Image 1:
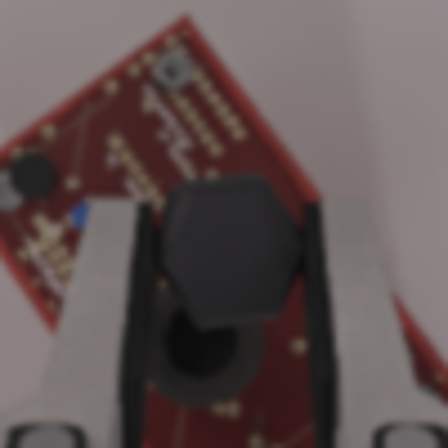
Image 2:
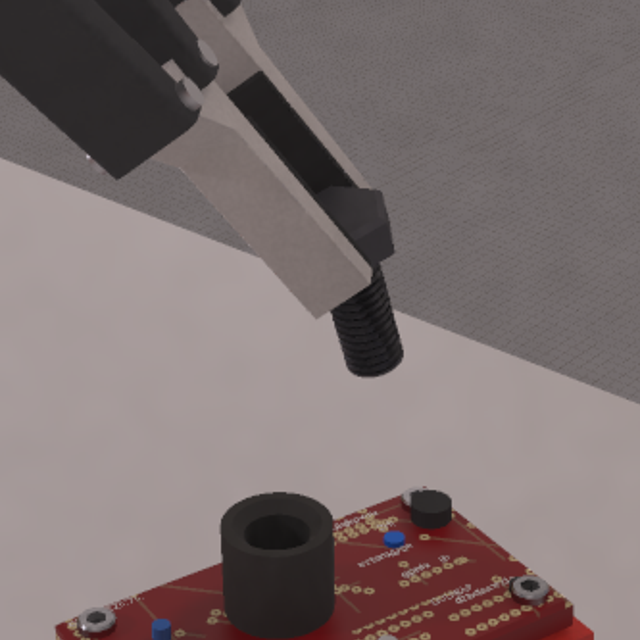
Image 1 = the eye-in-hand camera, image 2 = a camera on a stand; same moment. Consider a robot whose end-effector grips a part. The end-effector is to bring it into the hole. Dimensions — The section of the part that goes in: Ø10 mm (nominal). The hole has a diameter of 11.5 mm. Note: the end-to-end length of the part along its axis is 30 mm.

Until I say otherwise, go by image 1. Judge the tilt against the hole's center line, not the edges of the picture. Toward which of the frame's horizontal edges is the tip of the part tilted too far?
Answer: Toward the top edge
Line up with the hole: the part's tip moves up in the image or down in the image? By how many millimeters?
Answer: down, 17 mm
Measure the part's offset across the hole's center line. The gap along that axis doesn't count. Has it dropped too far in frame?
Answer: No
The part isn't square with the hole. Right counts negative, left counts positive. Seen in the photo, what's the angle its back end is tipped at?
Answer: -9.3°
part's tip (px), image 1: [196, 214]
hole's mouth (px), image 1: [199, 340]
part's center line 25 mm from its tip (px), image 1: [227, 247]
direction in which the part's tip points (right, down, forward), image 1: [-0.16, 0.01, 0.99]
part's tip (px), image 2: [375, 359]
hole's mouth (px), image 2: [276, 523]
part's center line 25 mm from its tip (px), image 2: [340, 237]
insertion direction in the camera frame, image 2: [0.02, 0.91, 0.42]
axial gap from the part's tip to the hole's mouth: 33 mm
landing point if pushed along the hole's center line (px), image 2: [376, 526]
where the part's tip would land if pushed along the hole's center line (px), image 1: [201, 226]
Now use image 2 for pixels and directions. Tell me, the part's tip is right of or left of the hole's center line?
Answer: right
